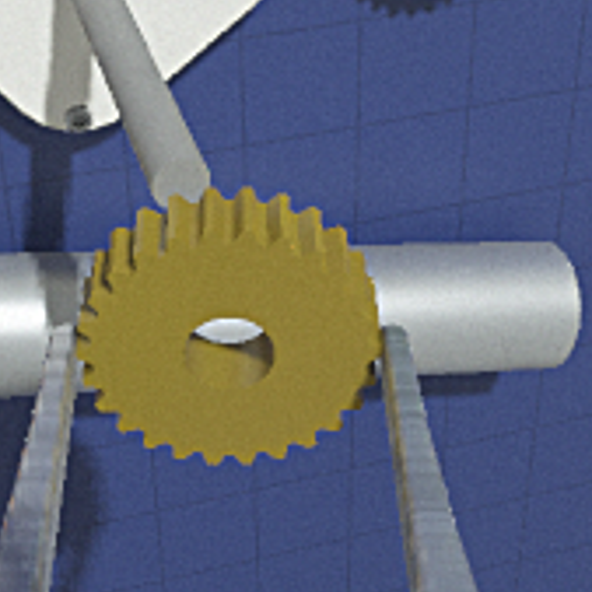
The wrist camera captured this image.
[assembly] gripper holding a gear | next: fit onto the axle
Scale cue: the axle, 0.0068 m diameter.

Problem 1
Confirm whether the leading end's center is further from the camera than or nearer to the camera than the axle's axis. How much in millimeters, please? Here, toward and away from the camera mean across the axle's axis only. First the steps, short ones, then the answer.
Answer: Leading end at [229, 308], axle at [181, 184]
Gap along the axis ≈ 21.4 mm
Pushed straight on, it lands at [178, 195]
Its miss has a component of 8.3 px further from the camera
Scale that way ≈ 7.37 px/mm
Offset = 8.3 / 7.37 = 1.1 mm
So: 1.1 mm further
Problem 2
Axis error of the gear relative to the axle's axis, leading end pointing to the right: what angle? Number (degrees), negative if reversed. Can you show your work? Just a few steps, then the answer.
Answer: Leading end at [229, 308]
10 mm back along its center line: [229, 374]
If it were straight, that would be at [257, 371]
The difference has a component of 26.8 px to the left
At about 10.63 px/mm, that's 26.8 / 10.63 = 2.5 mm
Its back end leans asin(2.5 / 10) = 14° that way, so its leading end points to the right
So: 14
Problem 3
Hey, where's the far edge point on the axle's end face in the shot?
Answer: [191, 207]
